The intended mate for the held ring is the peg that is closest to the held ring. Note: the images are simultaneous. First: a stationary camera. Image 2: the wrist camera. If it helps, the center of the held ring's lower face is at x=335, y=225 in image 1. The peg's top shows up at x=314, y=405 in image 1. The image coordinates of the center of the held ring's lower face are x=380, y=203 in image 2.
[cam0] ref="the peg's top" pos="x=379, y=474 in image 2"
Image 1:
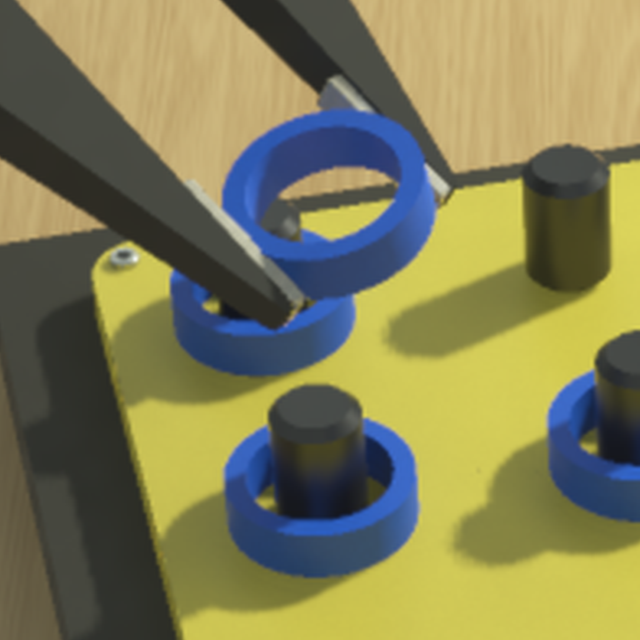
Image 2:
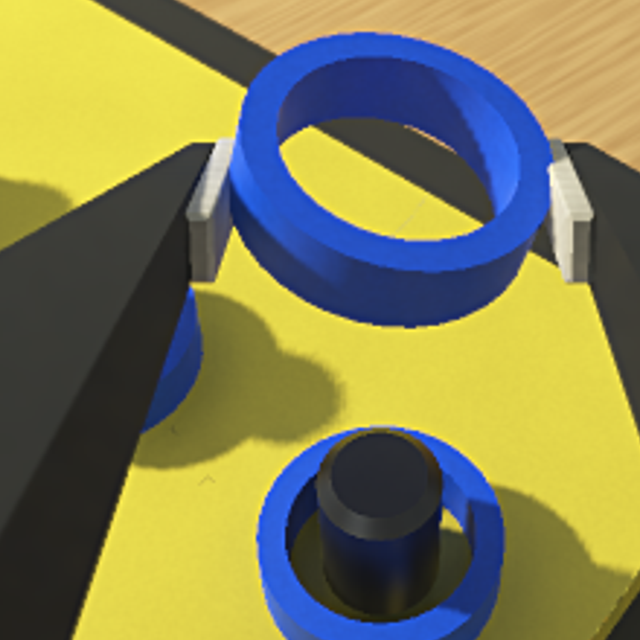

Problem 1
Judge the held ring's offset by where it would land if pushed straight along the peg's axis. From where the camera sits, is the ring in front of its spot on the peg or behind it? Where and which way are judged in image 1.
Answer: in front
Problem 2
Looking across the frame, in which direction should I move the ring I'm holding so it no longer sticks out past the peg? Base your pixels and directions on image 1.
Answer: To the left.
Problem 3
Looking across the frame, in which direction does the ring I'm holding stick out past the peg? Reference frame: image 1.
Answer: To the right.
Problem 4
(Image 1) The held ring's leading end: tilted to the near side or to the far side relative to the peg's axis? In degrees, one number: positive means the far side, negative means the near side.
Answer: 9
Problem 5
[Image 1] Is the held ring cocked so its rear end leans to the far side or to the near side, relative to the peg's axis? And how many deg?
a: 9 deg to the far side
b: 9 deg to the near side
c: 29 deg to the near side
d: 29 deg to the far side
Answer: b
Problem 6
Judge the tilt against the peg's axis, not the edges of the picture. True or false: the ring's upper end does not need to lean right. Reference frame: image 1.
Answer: false
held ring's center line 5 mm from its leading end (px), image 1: x=327, y=199
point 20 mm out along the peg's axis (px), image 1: x=305, y=292
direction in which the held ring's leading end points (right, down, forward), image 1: [0.16, 0.62, 0.77]
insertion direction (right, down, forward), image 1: [0.02, 0.75, 0.66]
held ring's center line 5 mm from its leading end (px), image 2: x=392, y=166
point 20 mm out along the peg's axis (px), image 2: x=377, y=364
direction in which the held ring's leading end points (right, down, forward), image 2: [-0.22, 0.66, 0.72]
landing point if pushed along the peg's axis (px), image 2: x=383, y=417
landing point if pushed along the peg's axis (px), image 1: x=350, y=425
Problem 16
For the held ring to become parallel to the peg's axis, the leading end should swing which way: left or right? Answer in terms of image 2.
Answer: right
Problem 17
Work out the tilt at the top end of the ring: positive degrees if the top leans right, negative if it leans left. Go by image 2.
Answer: +13°
